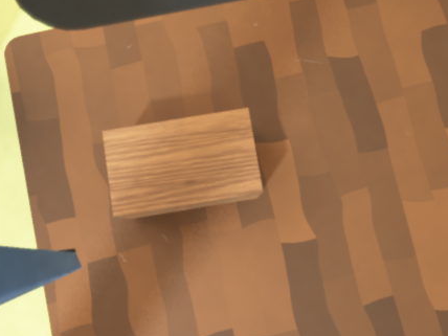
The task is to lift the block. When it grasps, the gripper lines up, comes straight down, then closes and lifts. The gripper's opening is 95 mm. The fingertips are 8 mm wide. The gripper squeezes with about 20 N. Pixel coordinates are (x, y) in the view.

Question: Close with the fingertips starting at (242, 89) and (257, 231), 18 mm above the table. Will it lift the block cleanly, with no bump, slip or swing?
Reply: Yes.
